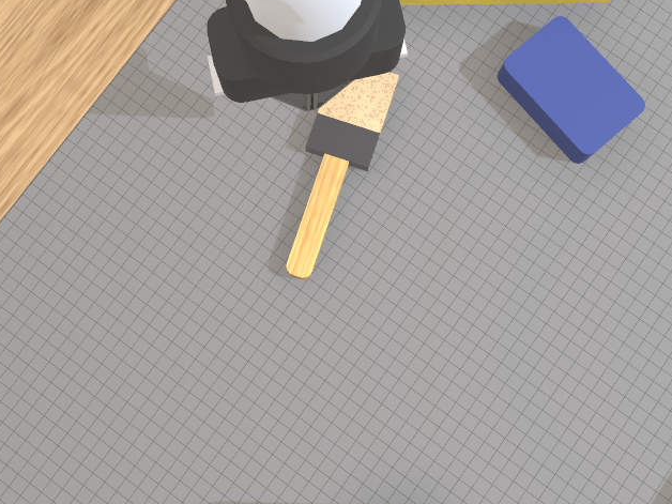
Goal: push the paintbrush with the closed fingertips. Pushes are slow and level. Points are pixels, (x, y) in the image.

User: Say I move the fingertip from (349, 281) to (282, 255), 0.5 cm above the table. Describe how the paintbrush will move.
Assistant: It slides, and turns clockwise by about 15° (seen from above).
